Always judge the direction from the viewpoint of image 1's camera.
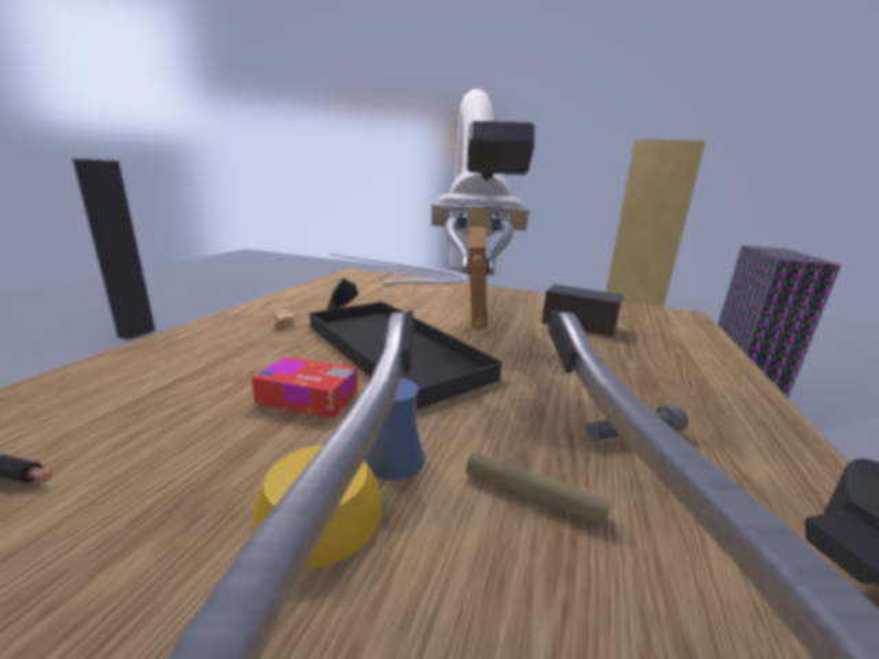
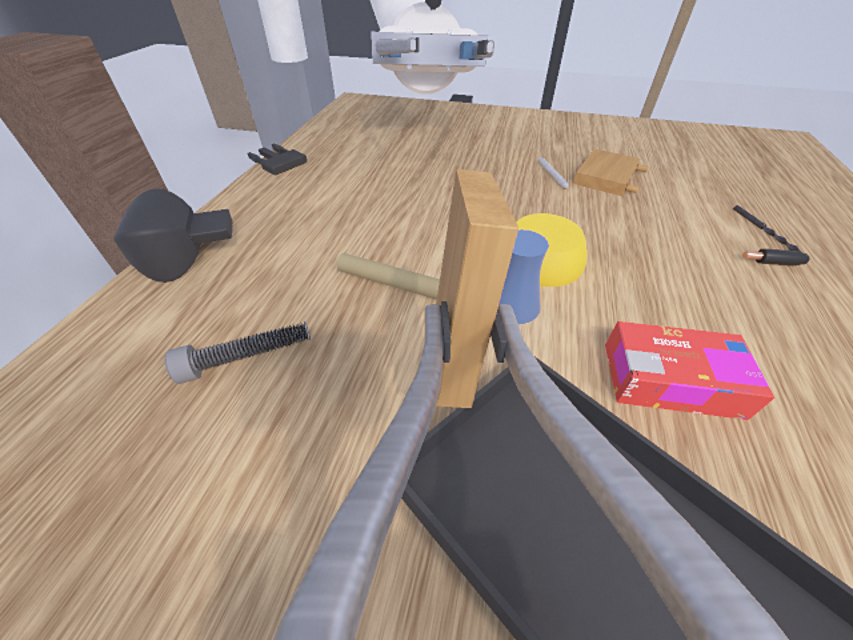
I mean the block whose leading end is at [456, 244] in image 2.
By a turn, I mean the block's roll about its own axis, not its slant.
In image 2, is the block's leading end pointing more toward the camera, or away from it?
away
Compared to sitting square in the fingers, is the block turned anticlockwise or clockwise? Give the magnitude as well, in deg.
6.1° anticlockwise
